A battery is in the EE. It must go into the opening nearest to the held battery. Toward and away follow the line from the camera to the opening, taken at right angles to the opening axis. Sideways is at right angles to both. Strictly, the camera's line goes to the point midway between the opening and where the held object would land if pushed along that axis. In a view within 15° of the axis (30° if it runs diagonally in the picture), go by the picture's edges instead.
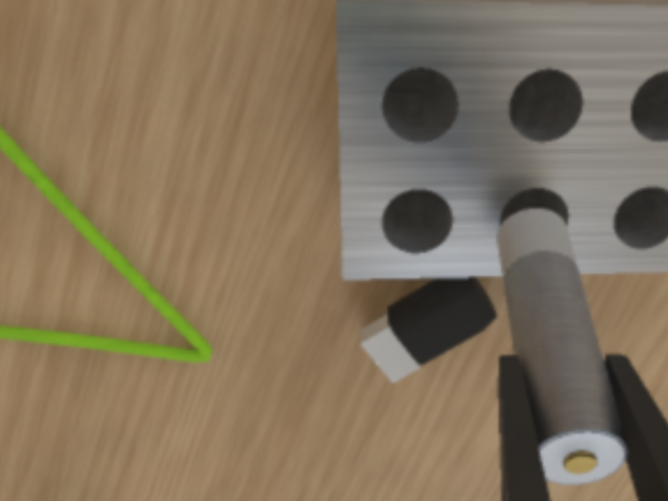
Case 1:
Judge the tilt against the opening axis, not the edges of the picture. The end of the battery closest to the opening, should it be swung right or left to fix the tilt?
It should be swung left.
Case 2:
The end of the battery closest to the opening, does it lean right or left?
It leans right.
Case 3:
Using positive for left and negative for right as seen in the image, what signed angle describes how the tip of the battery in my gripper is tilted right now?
-9.6°
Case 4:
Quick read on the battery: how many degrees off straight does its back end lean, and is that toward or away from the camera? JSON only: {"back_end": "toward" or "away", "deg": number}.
{"back_end": "away", "deg": 9.9}
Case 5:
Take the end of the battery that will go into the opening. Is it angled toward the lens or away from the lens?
Toward the lens
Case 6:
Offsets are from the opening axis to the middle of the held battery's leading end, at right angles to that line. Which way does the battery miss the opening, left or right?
left
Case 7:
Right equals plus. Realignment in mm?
2.4 mm
